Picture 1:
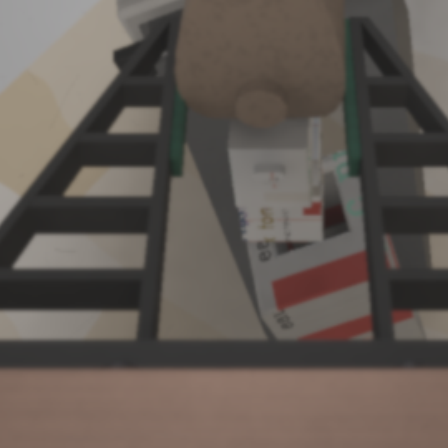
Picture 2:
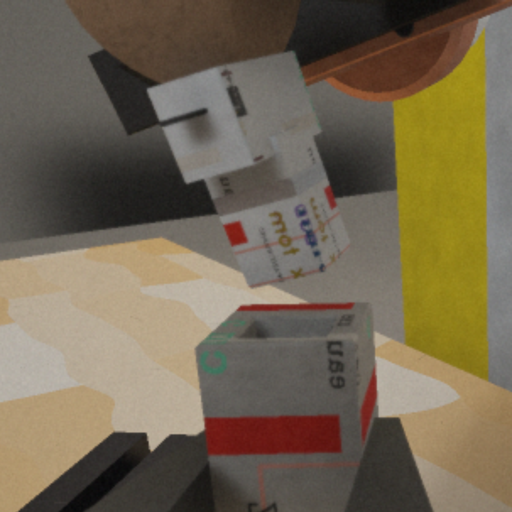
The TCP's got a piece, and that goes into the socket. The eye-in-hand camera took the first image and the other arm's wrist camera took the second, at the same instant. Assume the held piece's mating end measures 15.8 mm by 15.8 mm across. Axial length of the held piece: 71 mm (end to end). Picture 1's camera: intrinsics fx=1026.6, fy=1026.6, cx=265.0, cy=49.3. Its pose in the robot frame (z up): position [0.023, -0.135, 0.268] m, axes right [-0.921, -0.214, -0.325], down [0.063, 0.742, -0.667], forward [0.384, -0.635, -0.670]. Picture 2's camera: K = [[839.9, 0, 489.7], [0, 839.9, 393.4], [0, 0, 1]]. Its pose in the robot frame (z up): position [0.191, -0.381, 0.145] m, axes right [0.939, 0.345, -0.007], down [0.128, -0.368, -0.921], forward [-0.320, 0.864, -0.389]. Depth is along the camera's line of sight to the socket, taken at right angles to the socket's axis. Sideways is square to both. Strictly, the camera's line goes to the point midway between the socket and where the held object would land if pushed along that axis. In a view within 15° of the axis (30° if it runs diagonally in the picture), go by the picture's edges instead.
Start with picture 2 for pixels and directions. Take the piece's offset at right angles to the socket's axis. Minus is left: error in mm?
3.5 mm
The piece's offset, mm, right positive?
3.5 mm
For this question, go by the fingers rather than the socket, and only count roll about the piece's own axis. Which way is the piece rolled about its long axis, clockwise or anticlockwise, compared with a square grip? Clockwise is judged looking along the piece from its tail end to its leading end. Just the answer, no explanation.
clockwise
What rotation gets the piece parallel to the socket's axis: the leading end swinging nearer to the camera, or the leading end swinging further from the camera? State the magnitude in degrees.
nearer, 1 deg
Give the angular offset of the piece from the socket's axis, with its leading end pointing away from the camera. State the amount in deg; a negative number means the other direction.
1
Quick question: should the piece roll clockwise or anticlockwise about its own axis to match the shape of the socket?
anticlockwise
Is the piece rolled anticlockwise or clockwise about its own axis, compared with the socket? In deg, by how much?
clockwise, 12 deg
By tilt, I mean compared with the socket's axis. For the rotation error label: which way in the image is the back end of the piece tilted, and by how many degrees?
Left, 16°
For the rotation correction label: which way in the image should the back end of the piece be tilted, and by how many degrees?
Right, 16°
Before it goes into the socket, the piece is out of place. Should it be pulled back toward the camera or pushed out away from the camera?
Pulled back
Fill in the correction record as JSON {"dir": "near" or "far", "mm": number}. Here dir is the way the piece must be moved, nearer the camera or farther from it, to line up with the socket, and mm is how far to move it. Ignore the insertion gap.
{"dir": "near", "mm": 4.8}
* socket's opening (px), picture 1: [305, 211]
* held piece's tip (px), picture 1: [284, 211]
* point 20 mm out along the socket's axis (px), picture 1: [276, 160]
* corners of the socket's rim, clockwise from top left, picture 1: [263, 192], [332, 169], [349, 230], [276, 254]
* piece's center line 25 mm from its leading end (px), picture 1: [276, 127]
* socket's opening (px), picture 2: [288, 326]
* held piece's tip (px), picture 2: [302, 268]
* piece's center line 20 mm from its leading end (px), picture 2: [263, 165]
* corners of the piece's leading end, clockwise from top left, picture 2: [252, 288], [282, 264], [349, 248], [324, 271]
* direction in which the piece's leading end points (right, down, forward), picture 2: [0.27, 0.88, 0.39]
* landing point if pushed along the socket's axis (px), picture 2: [306, 319]
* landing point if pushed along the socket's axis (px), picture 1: [298, 235]
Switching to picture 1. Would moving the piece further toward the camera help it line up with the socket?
No
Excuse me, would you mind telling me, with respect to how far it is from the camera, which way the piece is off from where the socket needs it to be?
Too near the camera
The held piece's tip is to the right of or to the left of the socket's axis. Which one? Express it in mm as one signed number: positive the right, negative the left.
-3.8
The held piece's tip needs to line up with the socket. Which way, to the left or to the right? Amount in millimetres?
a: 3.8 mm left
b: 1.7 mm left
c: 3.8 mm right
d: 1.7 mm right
c
